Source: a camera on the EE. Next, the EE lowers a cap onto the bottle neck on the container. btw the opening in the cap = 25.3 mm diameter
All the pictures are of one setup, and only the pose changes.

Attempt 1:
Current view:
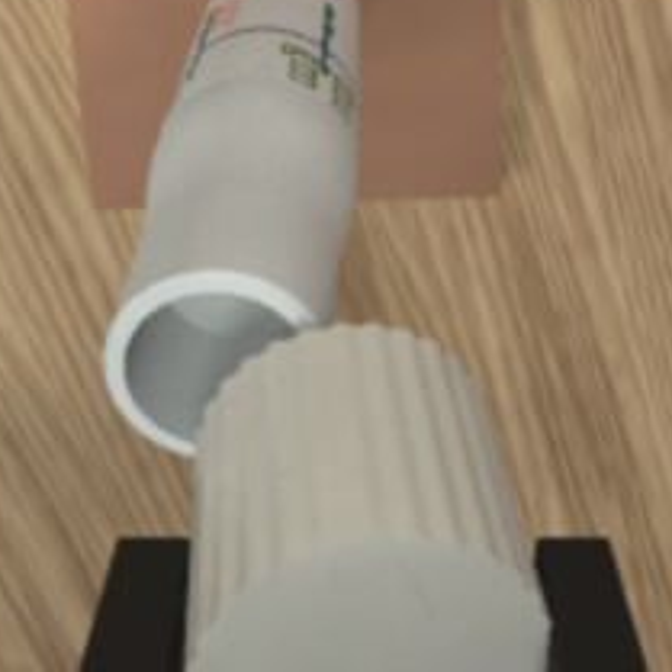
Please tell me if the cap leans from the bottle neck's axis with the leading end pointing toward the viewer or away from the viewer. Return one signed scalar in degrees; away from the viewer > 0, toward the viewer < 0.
-1

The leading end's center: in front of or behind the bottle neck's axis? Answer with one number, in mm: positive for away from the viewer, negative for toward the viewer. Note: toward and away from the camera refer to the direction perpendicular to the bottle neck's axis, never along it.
6

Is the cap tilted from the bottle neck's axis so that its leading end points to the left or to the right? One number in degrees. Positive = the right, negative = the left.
-7

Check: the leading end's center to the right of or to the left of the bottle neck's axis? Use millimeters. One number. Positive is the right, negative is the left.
14

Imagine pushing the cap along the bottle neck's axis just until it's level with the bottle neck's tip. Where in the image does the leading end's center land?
(343, 428)

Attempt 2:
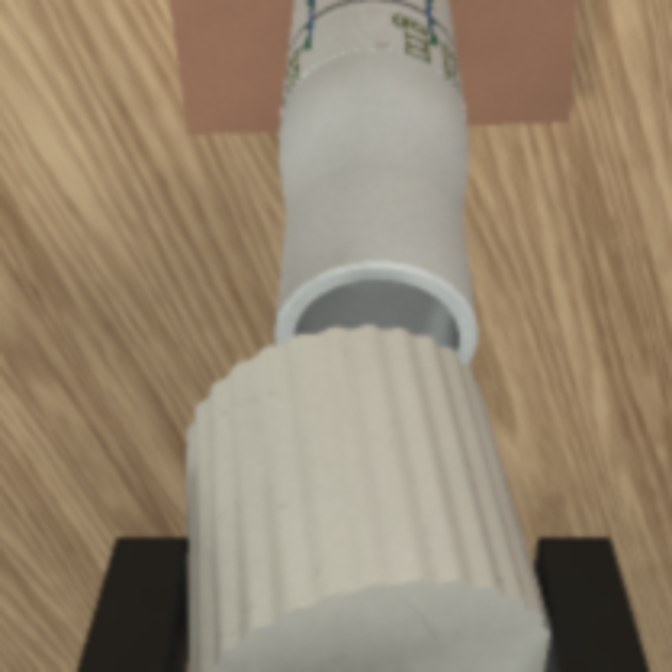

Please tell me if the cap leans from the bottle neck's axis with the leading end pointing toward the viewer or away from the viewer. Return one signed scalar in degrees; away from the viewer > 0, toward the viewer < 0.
-3

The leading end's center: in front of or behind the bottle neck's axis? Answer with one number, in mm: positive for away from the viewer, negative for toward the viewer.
-4

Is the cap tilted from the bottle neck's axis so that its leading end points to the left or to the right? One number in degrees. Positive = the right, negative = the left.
-9

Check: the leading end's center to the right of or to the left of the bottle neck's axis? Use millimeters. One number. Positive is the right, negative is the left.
-4

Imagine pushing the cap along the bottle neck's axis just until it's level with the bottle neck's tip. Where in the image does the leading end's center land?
(340, 315)

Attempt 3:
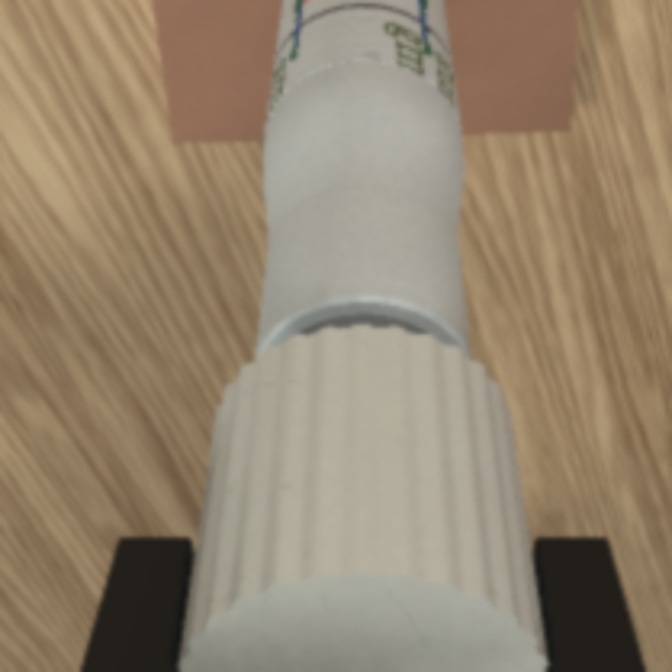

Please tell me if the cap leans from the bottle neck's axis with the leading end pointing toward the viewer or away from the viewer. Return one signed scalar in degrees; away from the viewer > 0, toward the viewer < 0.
0

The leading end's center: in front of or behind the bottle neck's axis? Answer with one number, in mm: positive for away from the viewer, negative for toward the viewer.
0

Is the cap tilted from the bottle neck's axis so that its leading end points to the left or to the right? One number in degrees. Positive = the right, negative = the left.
0

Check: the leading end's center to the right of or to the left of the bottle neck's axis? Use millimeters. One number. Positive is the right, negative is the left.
0

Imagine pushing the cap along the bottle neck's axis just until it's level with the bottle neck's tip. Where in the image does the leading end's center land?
(363, 379)

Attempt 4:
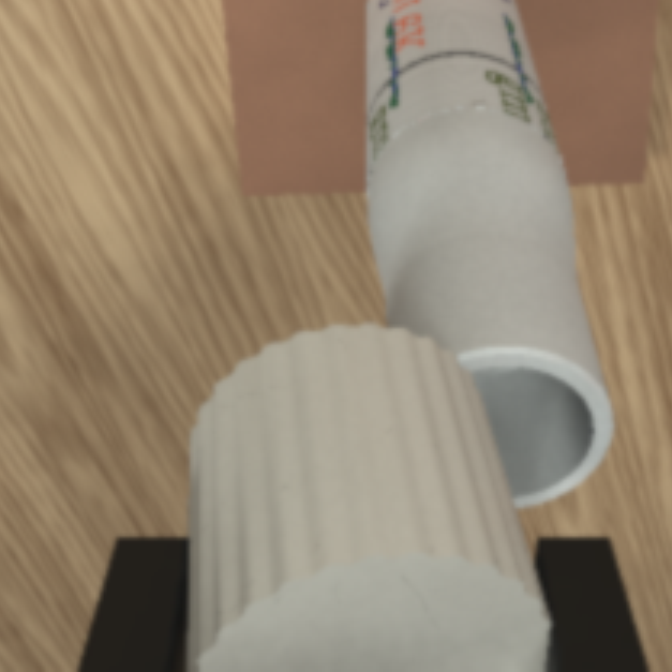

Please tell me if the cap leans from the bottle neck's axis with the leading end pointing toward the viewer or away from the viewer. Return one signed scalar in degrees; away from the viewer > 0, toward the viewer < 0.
-1

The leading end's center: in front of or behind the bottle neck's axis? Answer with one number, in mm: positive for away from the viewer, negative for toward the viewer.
-4

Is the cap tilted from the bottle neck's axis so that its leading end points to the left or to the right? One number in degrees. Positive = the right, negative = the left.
-8

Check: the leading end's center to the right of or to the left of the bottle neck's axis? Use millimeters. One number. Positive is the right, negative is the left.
-17

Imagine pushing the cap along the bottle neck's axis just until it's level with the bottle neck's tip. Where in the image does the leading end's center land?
(339, 417)

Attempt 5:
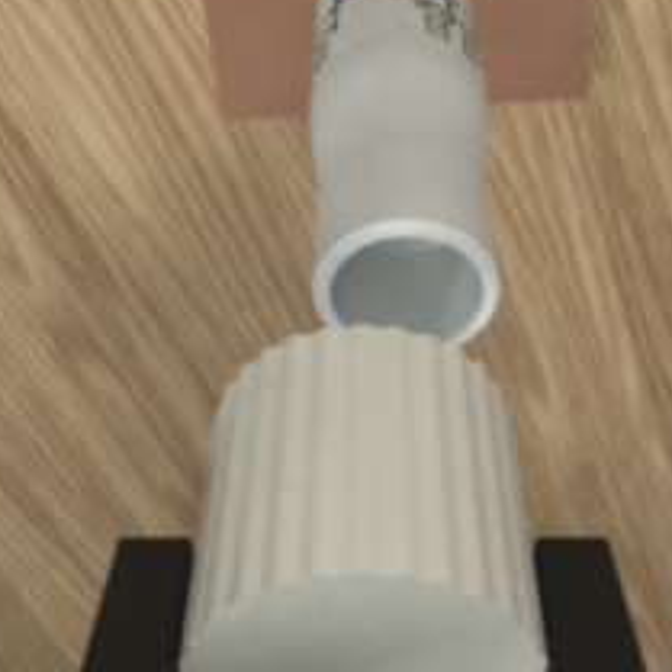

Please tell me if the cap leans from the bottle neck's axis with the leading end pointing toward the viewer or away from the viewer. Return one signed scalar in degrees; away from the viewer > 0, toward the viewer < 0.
0

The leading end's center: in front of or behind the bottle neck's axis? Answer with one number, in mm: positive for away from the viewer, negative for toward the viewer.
-6

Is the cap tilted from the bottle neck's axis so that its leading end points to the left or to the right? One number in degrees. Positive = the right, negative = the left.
0

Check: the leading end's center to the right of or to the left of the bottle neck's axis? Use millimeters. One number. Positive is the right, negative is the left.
-5

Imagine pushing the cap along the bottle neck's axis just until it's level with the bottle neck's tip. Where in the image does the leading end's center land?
(364, 257)

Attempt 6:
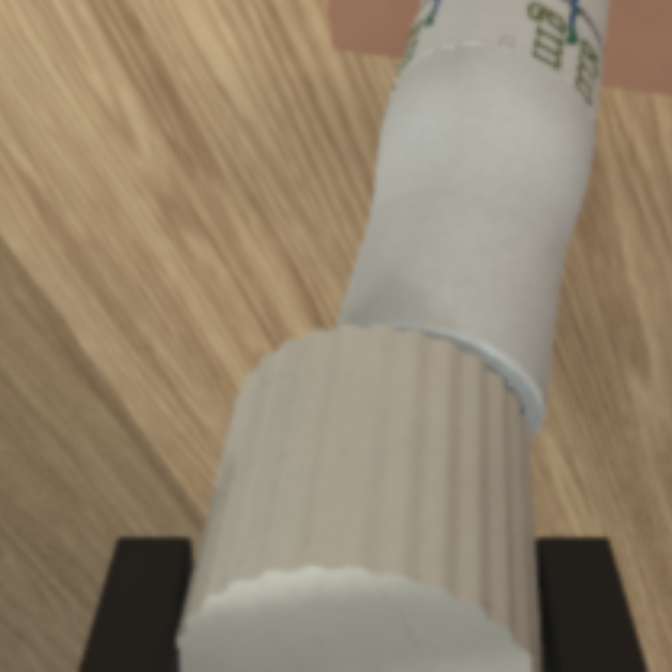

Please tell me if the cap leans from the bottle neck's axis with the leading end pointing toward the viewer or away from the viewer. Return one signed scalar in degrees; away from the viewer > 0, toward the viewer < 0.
11

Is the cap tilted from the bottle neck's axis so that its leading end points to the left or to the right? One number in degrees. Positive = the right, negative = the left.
-8

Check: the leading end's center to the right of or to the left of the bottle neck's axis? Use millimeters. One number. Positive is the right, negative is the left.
-4

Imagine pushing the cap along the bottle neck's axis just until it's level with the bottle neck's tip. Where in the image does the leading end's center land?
(393, 382)

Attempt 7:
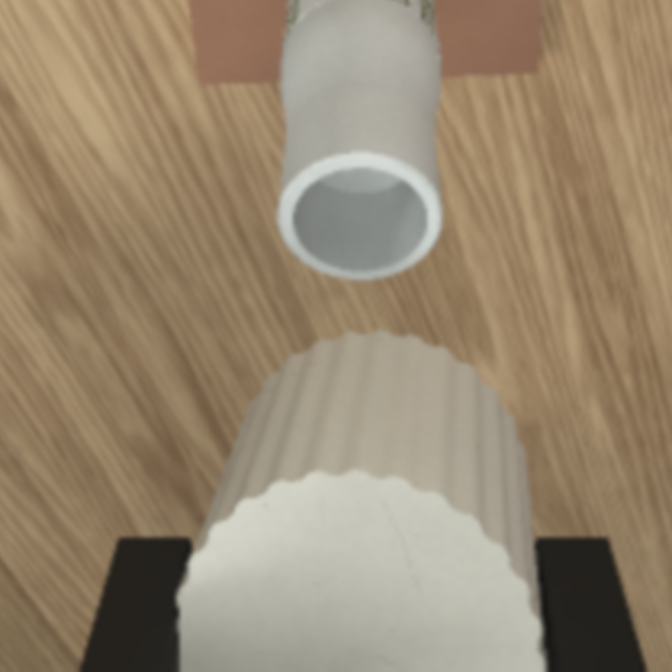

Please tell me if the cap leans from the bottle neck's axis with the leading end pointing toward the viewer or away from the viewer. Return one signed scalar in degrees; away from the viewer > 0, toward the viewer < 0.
22

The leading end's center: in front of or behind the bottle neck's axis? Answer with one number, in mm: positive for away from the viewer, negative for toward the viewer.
-5

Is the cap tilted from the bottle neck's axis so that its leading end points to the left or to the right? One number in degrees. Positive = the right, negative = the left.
6

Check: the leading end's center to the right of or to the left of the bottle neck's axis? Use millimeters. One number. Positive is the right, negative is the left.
2

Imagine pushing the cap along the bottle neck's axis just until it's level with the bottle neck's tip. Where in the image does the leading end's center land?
(375, 192)

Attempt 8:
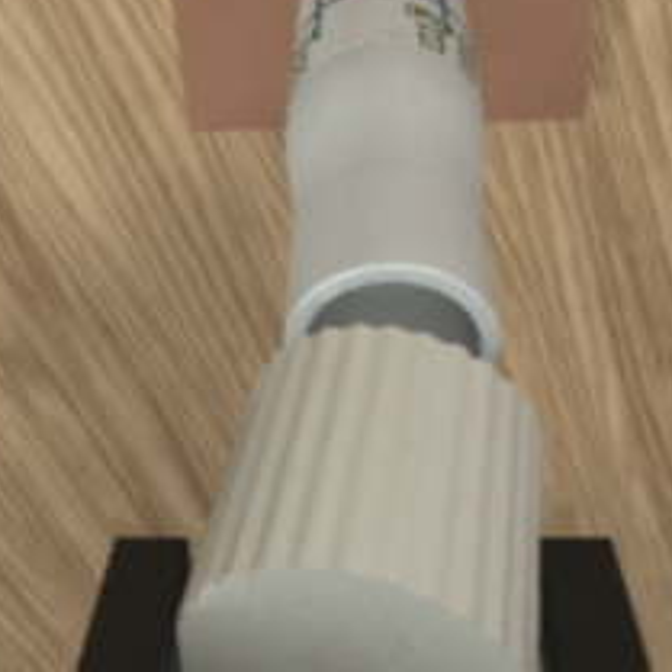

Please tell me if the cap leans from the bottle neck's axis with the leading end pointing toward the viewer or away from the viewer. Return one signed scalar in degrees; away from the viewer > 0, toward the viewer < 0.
0

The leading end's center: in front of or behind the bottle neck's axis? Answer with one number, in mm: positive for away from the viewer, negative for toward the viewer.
2

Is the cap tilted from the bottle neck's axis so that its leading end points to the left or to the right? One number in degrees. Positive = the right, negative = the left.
10

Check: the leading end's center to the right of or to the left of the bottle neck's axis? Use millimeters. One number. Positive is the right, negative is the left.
0

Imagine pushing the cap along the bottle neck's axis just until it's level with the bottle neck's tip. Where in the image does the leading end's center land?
(390, 362)
